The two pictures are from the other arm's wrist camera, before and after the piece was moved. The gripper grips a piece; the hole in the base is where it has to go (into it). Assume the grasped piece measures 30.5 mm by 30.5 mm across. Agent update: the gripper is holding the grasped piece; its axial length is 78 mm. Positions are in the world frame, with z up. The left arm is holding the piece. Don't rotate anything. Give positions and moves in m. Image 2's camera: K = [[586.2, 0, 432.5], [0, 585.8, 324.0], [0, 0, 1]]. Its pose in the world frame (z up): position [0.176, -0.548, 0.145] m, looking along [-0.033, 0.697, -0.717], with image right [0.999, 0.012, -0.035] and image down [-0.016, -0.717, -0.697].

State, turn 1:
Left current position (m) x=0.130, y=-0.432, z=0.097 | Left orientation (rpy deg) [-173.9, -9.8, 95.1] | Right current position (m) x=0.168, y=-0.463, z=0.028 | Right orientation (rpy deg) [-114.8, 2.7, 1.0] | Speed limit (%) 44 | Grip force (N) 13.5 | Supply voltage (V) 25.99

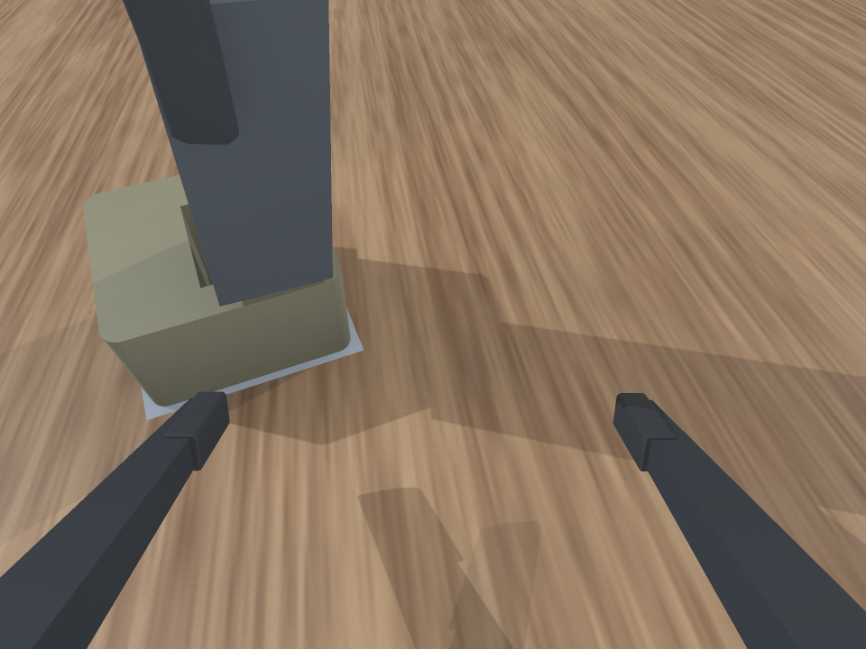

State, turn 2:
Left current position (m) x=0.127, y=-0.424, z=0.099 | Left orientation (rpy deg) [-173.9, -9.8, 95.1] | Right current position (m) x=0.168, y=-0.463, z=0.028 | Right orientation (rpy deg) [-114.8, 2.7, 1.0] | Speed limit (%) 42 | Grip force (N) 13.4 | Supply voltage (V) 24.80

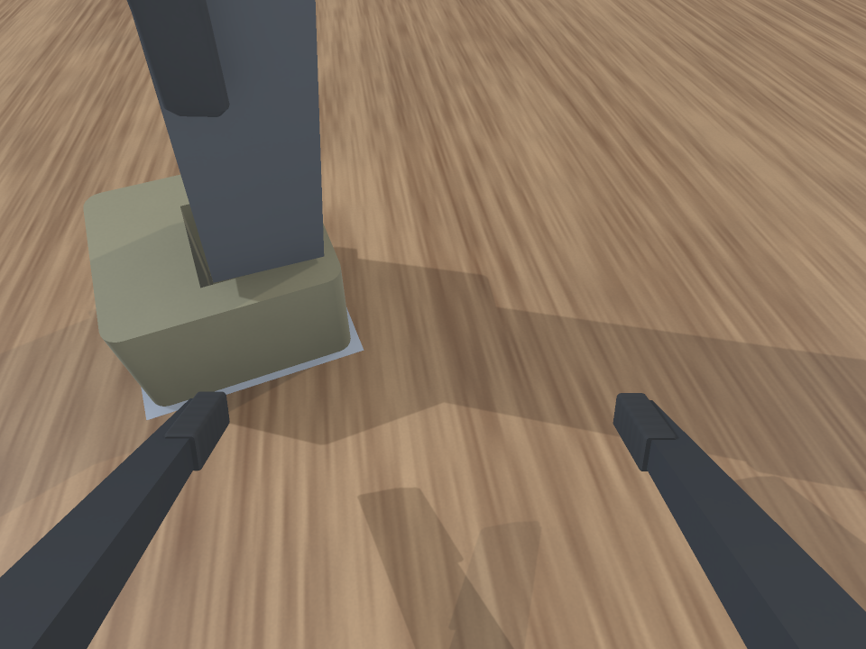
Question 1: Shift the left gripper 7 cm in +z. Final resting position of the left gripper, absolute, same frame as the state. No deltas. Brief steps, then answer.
Now at x=0.127, y=-0.424, z=0.099
Move by x=0.000, y=0.000, z=0.070
x: 0.127 + 0.000 = 0.127
y: -0.424 + 0.000 = -0.424
z: 0.099 + 0.070 = 0.169
So: x=0.127, y=-0.424, z=0.169
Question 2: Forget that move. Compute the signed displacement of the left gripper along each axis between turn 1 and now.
x=-0.003, y=0.008, z=0.002
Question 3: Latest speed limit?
42%
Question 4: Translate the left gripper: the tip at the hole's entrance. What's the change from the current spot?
x=-0.004, y=0.003, z=-0.003
